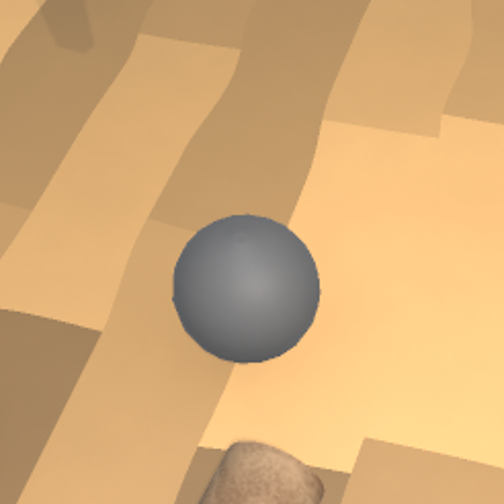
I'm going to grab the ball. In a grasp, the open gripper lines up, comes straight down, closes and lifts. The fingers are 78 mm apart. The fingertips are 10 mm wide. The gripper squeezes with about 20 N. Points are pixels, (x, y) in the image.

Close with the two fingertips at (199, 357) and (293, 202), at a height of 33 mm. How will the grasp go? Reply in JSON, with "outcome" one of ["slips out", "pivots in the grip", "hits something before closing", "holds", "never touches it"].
{"outcome": "holds"}
